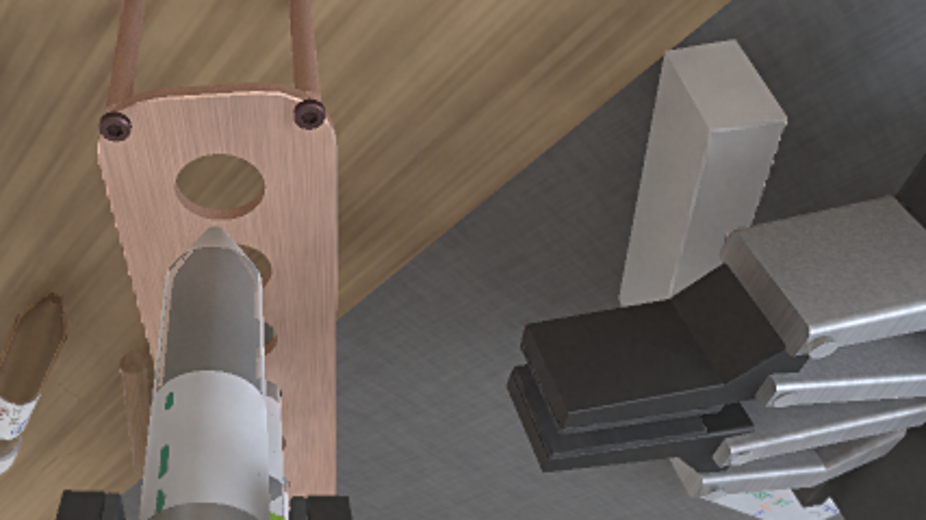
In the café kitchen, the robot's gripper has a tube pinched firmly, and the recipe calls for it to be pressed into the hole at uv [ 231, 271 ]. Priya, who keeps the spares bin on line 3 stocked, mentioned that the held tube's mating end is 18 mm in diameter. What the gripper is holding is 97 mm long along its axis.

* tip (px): (215, 235)
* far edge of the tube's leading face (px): (215, 244)
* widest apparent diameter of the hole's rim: 81 px
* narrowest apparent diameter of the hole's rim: 53 px
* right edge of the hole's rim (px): (271, 272)
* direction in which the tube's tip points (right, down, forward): [-0.01, -0.62, 0.79]
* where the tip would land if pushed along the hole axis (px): (216, 187)
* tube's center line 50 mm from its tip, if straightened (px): (209, 457)

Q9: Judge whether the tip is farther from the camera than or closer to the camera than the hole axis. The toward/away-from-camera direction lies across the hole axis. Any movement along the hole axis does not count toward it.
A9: closer

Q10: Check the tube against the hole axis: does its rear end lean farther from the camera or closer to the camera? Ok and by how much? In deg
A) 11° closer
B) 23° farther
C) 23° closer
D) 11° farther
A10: A

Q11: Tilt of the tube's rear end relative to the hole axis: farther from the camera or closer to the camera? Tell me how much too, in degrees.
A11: closer, 11°
